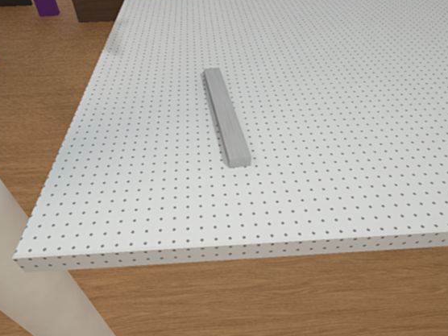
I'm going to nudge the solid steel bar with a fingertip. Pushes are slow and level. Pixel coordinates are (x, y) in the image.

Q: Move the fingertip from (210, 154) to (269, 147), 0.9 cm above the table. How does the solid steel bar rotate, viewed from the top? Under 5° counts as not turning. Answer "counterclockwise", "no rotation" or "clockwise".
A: counterclockwise
